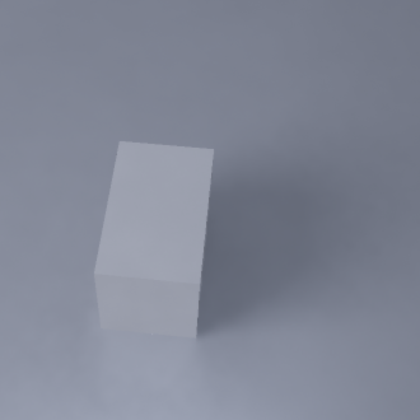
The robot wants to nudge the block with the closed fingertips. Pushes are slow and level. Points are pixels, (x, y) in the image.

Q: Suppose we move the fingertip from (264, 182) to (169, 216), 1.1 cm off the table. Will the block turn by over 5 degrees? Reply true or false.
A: true

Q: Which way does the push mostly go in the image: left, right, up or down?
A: left
